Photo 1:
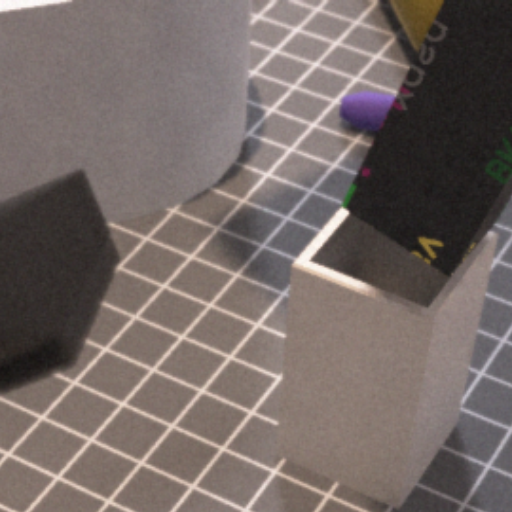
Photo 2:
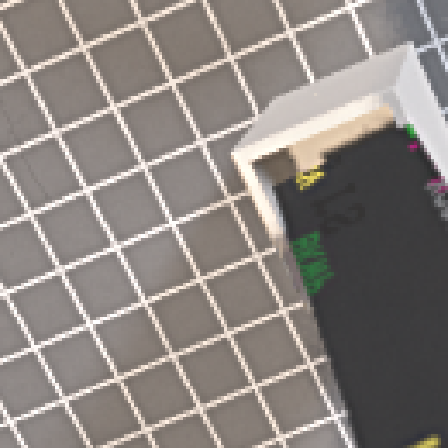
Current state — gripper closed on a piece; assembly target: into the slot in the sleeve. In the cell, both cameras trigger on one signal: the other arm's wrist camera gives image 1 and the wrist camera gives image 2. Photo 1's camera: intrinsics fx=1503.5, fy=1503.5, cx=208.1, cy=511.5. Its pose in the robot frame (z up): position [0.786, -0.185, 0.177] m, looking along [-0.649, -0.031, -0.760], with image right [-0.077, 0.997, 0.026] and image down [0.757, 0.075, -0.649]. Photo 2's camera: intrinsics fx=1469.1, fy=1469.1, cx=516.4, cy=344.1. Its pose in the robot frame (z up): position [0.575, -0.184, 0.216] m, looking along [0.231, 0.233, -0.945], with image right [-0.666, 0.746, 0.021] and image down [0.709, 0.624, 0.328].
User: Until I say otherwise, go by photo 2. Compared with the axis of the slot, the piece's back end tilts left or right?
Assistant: Right

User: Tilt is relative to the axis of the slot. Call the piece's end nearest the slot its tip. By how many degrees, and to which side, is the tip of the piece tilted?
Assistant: 14° to the left

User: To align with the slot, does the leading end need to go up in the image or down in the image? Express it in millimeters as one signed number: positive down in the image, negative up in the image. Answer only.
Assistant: -1

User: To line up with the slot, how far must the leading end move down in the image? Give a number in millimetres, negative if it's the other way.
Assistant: -1

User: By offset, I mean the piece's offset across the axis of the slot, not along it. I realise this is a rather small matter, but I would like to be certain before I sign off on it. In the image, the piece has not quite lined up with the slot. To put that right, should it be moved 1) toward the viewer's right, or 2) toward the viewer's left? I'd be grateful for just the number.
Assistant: 2

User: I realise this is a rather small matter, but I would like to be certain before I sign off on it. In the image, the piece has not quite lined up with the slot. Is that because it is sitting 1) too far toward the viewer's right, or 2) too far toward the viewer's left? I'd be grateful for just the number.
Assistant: 1

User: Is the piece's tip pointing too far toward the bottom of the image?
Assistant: No
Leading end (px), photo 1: [419, 216]
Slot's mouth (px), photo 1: [396, 247]
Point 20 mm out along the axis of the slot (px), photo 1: [415, 128]
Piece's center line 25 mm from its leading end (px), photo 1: [502, 66]
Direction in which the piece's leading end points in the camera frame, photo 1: [-0.32, 0.62, 0.71]
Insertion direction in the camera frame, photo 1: [-0.03, 0.65, 0.76]
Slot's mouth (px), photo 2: [349, 201]
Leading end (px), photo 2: [370, 216]
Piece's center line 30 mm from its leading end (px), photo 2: [424, 332]
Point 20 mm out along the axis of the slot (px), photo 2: [334, 244]
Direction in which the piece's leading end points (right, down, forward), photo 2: [-0.27, -0.47, 0.84]
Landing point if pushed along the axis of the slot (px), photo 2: [373, 207]
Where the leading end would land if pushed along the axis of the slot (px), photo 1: [415, 242]
